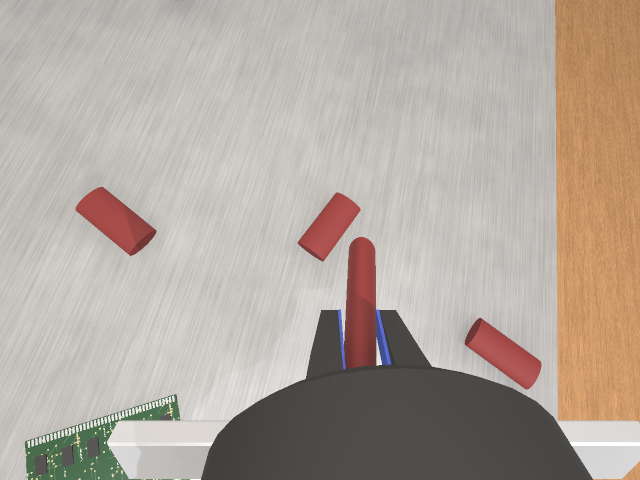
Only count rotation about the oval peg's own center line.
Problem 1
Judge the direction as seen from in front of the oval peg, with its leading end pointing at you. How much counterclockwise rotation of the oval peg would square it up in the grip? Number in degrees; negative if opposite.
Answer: 8
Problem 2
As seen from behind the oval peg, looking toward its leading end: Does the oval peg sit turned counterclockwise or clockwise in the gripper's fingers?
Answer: Counterclockwise
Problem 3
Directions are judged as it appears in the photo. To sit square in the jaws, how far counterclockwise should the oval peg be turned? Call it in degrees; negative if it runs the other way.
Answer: -8
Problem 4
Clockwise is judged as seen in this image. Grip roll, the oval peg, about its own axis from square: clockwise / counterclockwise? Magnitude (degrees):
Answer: 8° counterclockwise
